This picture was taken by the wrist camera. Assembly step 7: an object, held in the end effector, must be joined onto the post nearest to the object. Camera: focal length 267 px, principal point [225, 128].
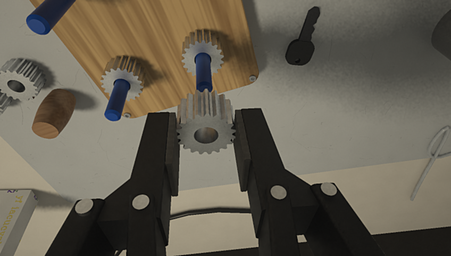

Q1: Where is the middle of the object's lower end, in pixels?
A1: [205, 110]
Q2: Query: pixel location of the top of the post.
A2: [204, 89]
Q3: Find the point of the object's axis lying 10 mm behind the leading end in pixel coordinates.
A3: [205, 127]
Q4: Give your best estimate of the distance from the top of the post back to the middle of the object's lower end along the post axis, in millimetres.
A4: 20.4 mm
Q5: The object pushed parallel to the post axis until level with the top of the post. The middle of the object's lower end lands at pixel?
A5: [203, 84]
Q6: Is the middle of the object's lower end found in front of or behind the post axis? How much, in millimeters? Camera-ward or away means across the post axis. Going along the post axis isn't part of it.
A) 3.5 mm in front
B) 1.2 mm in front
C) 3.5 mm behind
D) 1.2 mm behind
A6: A
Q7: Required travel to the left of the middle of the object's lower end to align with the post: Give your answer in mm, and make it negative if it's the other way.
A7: -0.2
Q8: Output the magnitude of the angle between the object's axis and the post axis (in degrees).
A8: 2 deg
